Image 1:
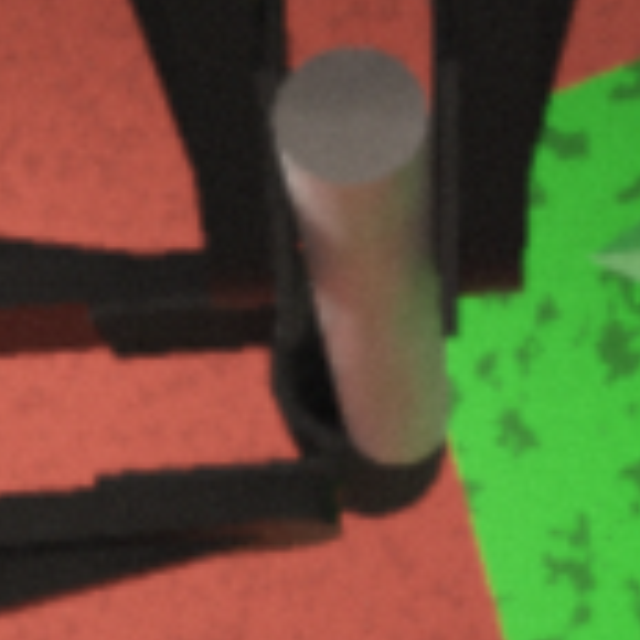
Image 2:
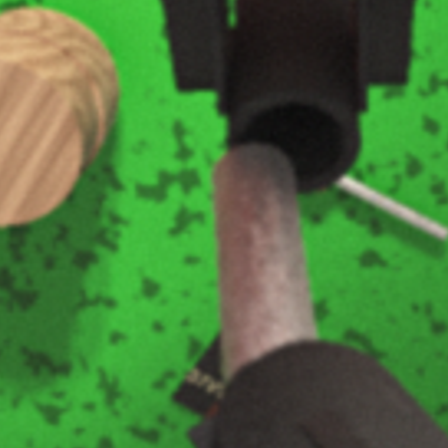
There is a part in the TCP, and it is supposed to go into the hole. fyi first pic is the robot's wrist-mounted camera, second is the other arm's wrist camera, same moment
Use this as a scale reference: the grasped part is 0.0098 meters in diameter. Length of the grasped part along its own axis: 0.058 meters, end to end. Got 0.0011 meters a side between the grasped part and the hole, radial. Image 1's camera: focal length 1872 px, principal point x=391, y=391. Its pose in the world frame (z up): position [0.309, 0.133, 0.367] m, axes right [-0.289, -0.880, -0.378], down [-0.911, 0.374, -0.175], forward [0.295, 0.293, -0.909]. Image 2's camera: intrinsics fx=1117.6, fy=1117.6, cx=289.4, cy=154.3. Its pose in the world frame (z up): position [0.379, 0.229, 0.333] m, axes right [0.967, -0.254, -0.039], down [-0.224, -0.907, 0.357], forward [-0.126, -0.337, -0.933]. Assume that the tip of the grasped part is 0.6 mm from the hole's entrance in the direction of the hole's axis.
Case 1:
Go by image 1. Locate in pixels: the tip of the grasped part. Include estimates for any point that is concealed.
x=398, y=413
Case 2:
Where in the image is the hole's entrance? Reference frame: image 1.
x=352, y=365
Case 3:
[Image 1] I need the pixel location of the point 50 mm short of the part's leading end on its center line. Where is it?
x=360, y=172
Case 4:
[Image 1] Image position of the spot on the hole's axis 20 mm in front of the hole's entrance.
x=336, y=303
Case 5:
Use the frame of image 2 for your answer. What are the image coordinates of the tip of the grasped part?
x=252, y=175
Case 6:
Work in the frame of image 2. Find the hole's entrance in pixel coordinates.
x=293, y=146
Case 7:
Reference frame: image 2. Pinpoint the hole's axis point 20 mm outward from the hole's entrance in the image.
x=293, y=270
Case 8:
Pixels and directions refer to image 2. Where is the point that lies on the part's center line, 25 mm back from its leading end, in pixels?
x=268, y=336
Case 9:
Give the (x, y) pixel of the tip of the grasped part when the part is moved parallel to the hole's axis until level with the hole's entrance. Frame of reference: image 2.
x=252, y=172
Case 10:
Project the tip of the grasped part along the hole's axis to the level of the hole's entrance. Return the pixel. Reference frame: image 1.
x=398, y=415
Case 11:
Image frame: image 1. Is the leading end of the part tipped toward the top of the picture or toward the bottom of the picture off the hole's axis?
Down
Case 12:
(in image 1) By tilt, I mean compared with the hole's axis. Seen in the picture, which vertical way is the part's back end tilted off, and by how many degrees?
Up, 5°
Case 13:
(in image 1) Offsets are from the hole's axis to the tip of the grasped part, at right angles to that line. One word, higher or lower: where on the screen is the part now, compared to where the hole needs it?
lower
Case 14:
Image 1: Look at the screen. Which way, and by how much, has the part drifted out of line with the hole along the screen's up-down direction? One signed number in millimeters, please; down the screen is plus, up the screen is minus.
+5 mm
